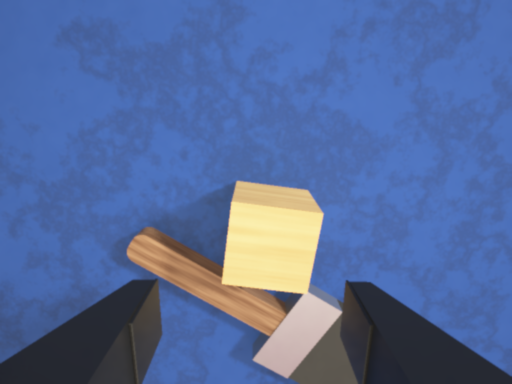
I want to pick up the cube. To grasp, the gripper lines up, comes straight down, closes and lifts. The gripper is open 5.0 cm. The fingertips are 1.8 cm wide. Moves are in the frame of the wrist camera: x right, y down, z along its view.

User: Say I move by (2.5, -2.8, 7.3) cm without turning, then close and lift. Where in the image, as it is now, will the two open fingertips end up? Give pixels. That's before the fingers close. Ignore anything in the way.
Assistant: (253, 198) and (350, 199)

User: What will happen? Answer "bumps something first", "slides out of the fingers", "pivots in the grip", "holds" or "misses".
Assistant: bumps something first

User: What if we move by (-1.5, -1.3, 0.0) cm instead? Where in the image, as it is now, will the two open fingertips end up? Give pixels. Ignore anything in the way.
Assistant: (104, 257) and (286, 259)
